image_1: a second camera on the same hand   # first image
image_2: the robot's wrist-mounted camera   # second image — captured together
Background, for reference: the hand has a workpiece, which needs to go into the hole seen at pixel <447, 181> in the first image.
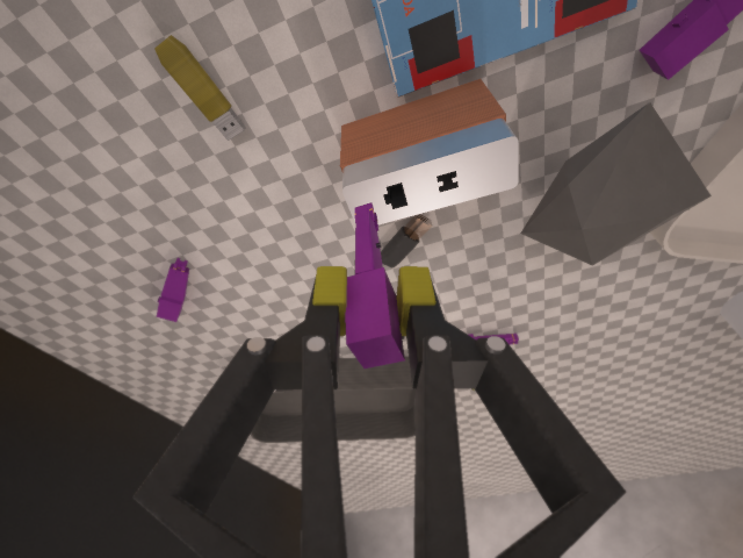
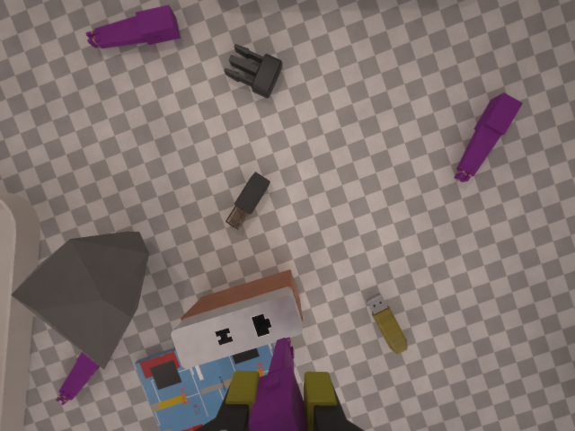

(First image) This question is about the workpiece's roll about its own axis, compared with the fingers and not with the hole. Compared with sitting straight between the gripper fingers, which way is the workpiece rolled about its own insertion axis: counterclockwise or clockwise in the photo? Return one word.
counterclockwise

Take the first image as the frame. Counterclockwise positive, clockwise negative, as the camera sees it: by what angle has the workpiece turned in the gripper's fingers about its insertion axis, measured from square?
19°

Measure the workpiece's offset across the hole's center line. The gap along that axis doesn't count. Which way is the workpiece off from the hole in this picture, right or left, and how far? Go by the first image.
Left, 35.4 mm

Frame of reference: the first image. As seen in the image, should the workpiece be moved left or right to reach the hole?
Right

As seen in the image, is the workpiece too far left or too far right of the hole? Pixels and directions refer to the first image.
Too far left

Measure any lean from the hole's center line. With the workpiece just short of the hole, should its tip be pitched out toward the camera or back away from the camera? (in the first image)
Back away from the camera

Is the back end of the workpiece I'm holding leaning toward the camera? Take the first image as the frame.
No.
